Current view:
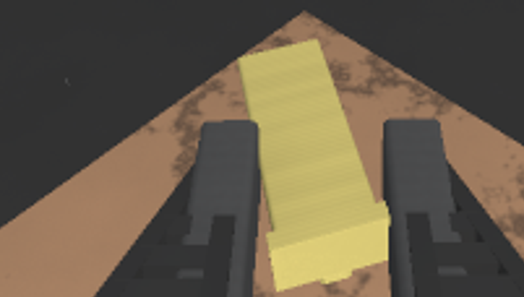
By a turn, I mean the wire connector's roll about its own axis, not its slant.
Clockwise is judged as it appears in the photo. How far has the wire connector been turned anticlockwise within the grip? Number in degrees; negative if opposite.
6
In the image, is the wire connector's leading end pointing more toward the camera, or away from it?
Away
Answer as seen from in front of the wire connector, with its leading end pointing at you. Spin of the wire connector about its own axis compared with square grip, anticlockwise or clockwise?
Clockwise
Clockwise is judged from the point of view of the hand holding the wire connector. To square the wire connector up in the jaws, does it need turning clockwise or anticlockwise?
Clockwise
